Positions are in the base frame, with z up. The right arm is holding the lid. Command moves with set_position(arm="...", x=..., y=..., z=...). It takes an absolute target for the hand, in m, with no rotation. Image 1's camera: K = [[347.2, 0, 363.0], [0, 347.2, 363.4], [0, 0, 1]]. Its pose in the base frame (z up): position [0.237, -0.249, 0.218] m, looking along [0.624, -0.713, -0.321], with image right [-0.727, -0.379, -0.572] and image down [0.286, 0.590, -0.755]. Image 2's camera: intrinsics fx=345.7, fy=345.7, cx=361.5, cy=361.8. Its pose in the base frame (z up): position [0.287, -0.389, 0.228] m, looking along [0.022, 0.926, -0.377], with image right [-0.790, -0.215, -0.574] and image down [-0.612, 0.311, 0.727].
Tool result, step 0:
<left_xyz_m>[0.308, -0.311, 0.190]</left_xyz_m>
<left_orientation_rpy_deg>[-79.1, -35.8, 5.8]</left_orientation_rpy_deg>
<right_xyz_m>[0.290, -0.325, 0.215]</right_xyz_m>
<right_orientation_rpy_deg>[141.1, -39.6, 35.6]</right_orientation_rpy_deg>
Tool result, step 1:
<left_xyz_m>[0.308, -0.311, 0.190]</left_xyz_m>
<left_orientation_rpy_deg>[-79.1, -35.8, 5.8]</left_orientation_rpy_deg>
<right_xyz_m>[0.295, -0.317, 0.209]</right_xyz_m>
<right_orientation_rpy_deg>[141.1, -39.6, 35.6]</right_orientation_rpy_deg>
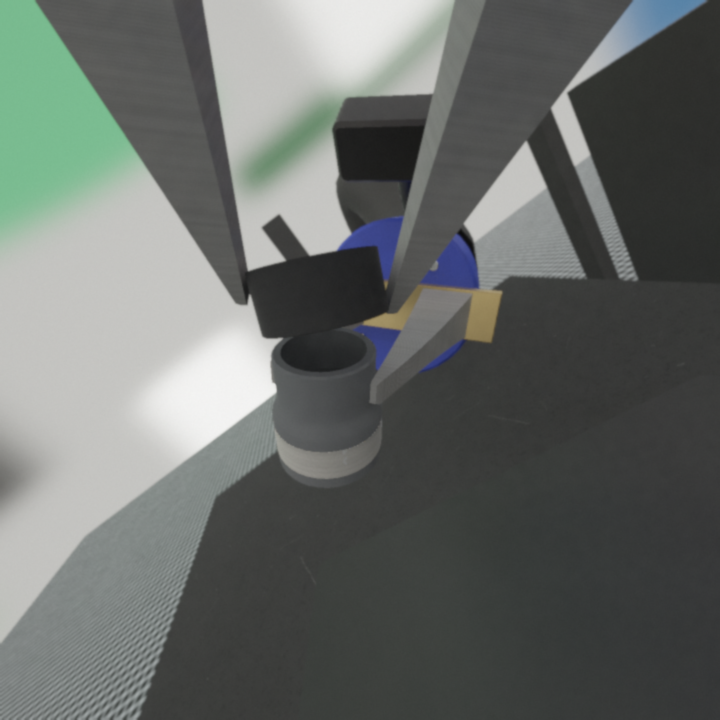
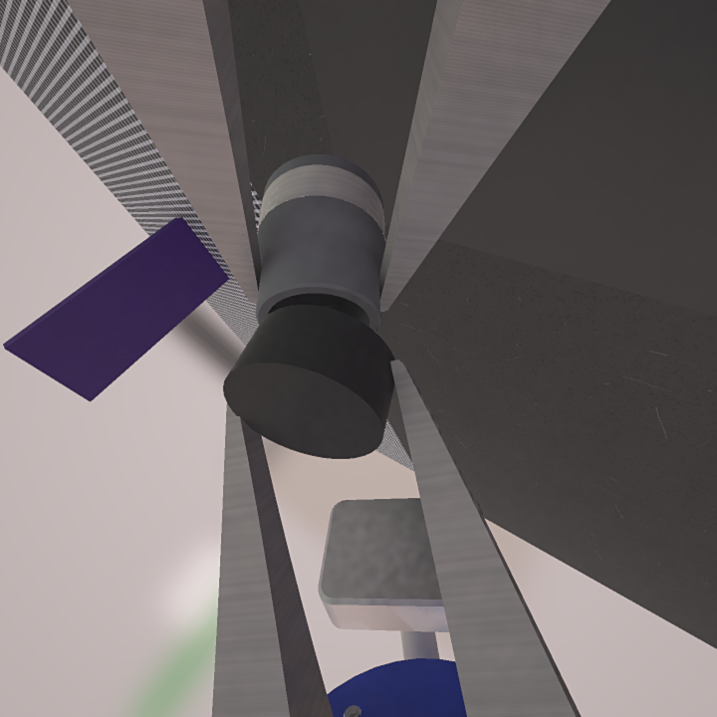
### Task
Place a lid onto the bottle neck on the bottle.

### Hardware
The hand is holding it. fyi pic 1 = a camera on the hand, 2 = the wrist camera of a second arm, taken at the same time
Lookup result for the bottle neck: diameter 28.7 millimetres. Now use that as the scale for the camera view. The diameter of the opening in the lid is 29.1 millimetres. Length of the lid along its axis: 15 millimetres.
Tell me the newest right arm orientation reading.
[141.1, -39.6, 35.6]
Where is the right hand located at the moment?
[0.295, -0.317, 0.209]
